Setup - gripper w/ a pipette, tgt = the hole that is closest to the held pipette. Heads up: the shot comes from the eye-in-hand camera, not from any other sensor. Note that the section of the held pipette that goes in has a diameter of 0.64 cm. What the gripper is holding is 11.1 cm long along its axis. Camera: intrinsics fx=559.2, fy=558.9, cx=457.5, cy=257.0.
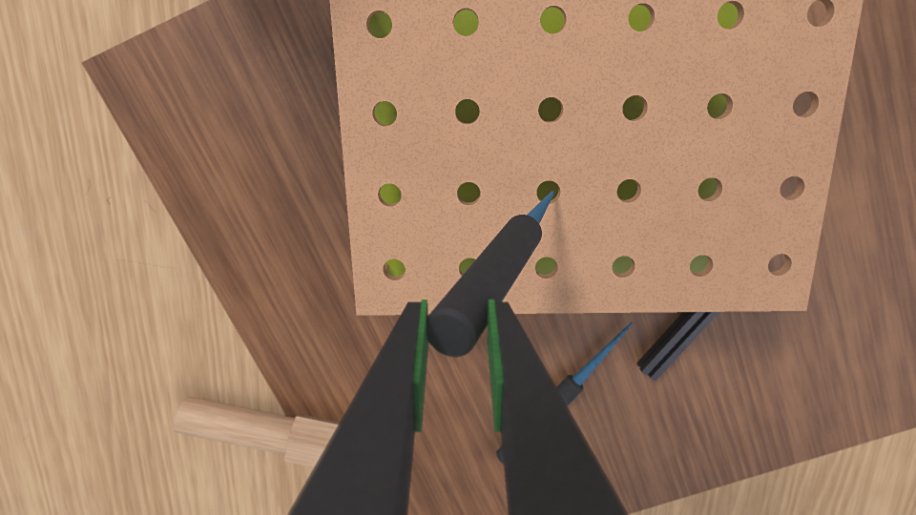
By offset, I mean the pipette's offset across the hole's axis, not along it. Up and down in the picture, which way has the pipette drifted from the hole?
Up
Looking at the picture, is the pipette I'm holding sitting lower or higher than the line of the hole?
higher
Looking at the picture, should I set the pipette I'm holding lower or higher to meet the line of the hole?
lower
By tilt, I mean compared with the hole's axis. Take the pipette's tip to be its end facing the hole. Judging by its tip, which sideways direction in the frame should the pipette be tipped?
Left
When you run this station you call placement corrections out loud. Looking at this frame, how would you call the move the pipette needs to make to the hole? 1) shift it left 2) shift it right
1
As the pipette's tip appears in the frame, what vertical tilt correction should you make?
Tip tilted down
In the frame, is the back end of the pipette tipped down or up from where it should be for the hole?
down
